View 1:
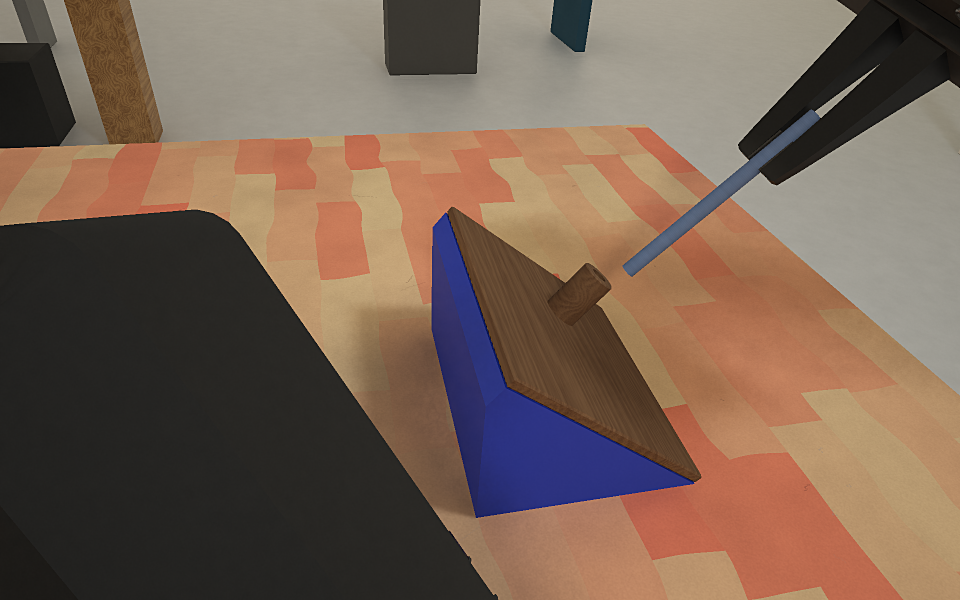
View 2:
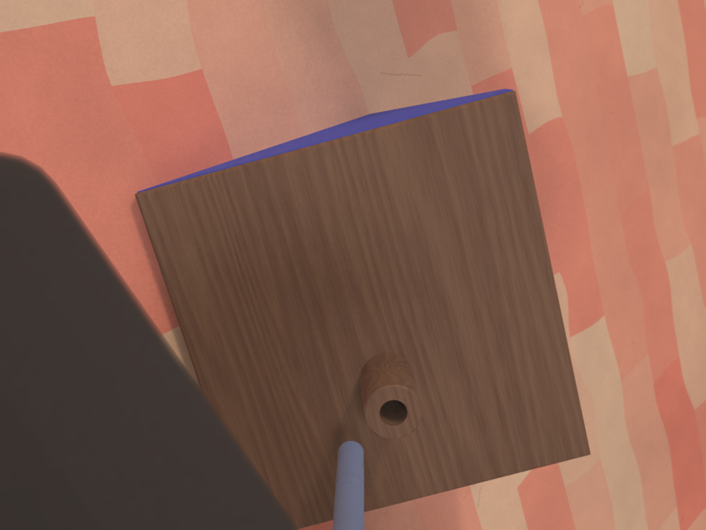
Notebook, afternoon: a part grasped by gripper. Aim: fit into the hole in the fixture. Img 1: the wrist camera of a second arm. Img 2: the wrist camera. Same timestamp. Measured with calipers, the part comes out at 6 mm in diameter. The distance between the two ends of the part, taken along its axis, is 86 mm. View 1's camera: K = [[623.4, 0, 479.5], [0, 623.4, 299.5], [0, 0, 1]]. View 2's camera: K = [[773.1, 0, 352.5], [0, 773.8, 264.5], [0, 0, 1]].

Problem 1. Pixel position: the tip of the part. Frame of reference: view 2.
(350, 452)
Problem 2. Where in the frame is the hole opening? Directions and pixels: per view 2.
(393, 412)
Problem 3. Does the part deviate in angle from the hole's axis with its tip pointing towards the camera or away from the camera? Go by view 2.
away
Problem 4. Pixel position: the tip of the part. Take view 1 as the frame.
(627, 271)
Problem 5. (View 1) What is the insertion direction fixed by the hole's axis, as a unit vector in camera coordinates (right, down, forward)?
[-0.65, 0.68, 0.34]
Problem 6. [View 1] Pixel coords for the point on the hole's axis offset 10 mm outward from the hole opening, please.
(617, 257)
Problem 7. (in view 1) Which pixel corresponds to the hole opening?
(599, 275)
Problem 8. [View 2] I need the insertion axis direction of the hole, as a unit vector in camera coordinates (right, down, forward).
[-0.03, -0.25, 0.97]
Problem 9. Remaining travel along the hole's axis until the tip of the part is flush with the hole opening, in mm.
7 mm
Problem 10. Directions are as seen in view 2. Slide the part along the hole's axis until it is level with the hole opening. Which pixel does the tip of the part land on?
(350, 438)
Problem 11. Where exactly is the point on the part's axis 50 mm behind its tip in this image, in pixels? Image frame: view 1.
(731, 185)
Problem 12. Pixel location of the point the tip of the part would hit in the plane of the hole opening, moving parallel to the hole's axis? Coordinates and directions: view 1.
(614, 283)
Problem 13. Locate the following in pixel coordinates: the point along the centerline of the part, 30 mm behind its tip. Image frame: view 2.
(348, 517)
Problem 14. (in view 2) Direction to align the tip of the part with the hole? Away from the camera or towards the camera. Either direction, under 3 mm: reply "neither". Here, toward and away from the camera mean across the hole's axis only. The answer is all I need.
towards
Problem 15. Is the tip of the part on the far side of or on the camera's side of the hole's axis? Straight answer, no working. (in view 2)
far side
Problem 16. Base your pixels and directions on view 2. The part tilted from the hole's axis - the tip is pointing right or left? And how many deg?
right, 2.0°
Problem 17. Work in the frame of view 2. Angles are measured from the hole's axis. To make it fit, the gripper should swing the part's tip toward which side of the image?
Left
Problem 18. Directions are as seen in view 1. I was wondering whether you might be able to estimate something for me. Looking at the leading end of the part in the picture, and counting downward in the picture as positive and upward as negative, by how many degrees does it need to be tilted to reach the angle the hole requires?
+3.9°
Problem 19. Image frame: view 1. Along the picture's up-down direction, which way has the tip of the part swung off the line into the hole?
Upward
